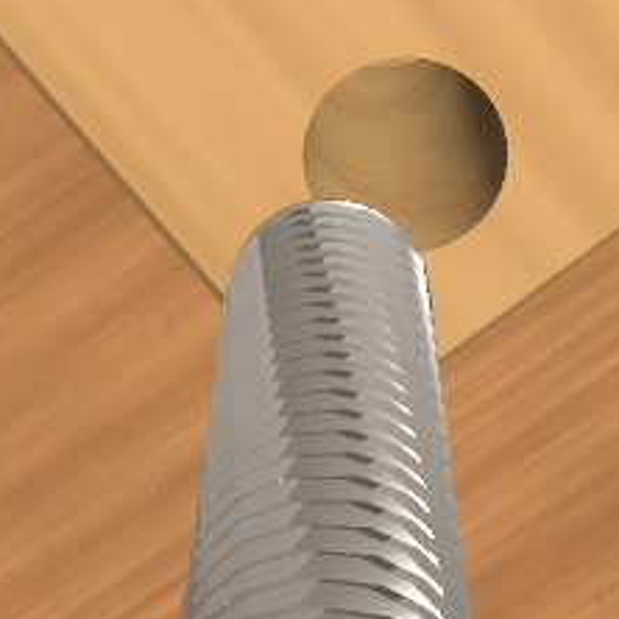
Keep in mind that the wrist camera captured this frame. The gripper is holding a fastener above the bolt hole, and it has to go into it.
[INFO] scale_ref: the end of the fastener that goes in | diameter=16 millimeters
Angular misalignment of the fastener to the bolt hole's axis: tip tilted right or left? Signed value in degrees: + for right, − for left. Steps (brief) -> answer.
Tip at [328, 290]
50 mm back along its center line: [325, 607]
If it were straight, that would be at [333, 609]
The difference has a component of 7.7 px left
At about 18.17 px/mm, that's 7.7 / 18.17 = 0.4 mm
Its back end leans asin(0.4 / 50) = 0° that way
=> 0

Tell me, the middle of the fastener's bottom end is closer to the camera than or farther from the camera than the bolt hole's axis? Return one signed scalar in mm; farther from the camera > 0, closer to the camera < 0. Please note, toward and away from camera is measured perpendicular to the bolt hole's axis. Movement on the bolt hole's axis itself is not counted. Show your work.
Tip at [328, 290], bolt hole at [405, 156]
Gap along the axis ≈ 12.6 mm
Pushed straight in, it lands at [328, 237]
Its miss has a component of 75.1 px farther from the camera
Scale that way ≈ 11.5 px/mm
Offset = 75.1 / 11.5 = 6.5 mm
=> 6.5

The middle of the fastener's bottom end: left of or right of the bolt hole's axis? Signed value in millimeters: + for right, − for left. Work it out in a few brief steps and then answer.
Tip at [328, 290], bolt hole at [405, 156]
Gap along the axis ≈ 12.6 mm
Pushed straight in, it lands at [328, 237]
Its miss has a component of 82.8 px left
Scale that way ≈ 12.1 px/mm
Offset = 82.8 / 12.1 = 6.8 mm
=> -6.8

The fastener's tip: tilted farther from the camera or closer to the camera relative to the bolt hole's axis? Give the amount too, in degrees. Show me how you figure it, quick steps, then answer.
If it were straight, the fastener would be seen about 21° from end-on
It's seen about 20° from end-on
Its back end leans 21 - 20 = 1° closer to the camera, so its tip points farther from the camera
=> 1° farther
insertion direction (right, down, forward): [-0.01, -0.29, 0.96]
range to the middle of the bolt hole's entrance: 17.5 cm
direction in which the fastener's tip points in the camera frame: [0.00, -0.29, 0.96]
